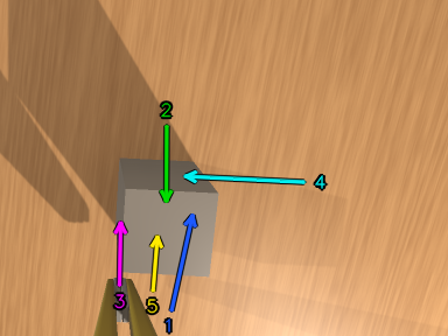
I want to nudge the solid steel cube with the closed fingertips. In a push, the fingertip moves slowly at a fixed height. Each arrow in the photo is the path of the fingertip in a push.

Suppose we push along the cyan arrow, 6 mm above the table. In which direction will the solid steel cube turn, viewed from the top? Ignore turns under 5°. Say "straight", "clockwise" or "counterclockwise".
counterclockwise
